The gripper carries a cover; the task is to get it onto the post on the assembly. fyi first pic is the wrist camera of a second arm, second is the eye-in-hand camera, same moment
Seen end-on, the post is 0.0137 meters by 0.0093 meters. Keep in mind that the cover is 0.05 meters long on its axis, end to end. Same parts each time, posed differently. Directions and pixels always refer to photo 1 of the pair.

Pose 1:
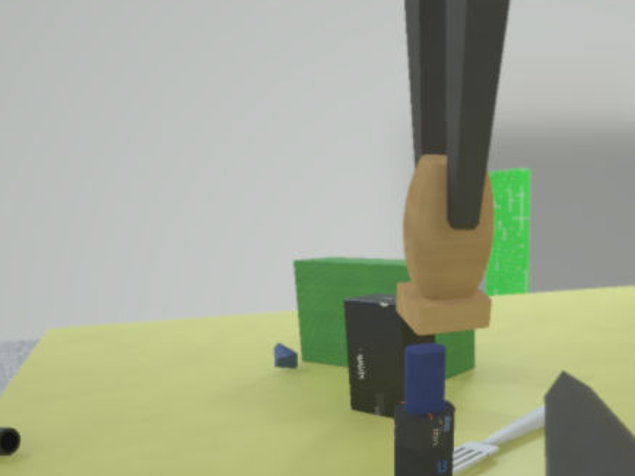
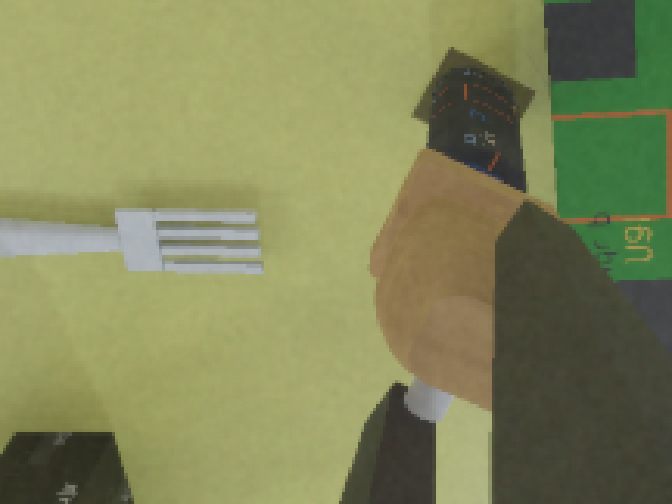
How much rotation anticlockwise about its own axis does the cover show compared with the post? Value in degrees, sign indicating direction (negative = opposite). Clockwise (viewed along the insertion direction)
2.3
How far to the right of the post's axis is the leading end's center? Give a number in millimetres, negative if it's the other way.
5.2
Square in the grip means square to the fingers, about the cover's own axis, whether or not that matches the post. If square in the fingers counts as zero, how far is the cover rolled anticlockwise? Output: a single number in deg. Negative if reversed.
6.6
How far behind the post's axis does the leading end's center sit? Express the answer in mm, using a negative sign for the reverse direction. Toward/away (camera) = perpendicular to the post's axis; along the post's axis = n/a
-1.9
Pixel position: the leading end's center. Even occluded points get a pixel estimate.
(442, 318)
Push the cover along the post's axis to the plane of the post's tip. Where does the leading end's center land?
(441, 350)

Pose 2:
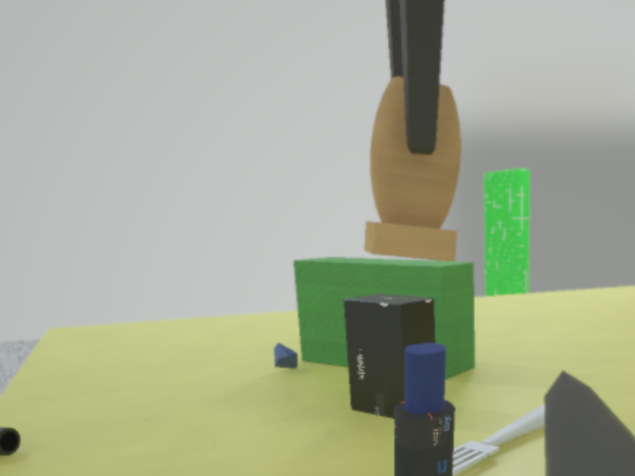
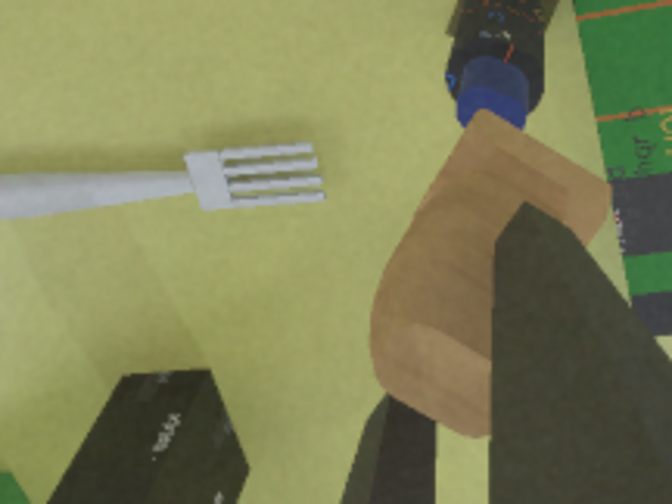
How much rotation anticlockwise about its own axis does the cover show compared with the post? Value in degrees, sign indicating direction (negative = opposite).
-8.1
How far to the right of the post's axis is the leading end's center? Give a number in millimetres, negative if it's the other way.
-5.8
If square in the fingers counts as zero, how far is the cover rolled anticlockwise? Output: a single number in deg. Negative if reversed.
2.6
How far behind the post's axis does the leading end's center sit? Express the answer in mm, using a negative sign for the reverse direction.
-1.3
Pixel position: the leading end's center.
(408, 256)
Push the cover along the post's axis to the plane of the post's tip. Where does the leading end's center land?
(408, 349)

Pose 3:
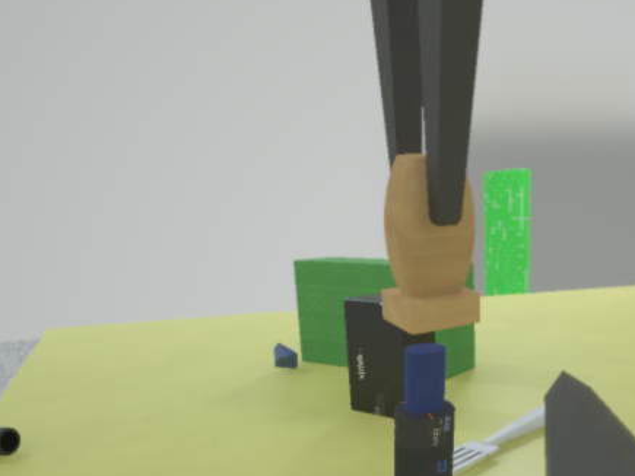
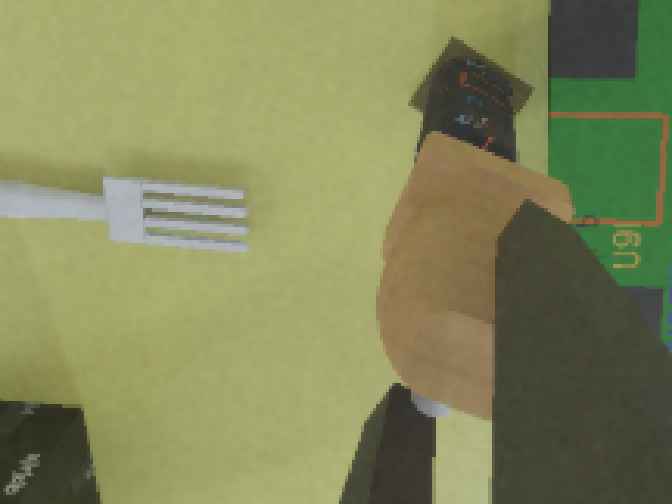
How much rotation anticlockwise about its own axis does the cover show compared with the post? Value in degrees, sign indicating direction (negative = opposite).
9.7
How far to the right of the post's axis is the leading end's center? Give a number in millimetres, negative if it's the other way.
1.7
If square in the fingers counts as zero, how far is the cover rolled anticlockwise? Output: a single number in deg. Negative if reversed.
9.7
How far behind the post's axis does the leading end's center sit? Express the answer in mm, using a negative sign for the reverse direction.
-4.3
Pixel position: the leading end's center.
(431, 320)
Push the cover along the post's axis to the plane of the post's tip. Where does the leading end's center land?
(430, 353)

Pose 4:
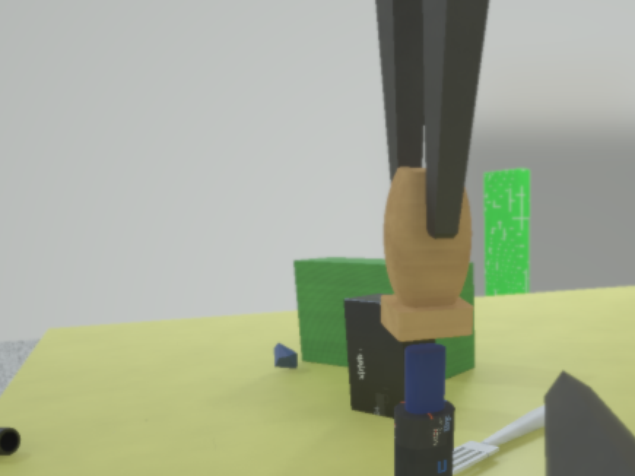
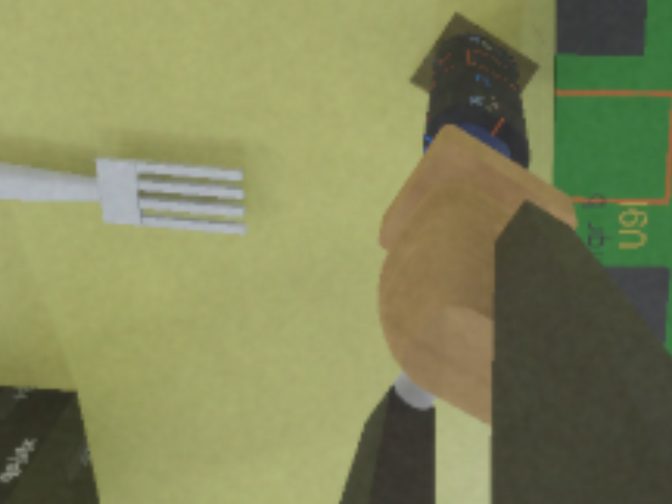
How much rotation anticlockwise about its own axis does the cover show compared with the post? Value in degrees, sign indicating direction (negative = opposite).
0.0
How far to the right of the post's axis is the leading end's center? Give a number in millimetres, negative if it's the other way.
0.0
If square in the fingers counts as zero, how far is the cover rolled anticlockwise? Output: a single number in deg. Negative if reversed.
0.0
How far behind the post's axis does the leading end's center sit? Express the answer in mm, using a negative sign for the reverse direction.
0.0
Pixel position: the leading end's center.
(426, 328)
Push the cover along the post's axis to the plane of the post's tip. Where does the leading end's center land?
(425, 348)
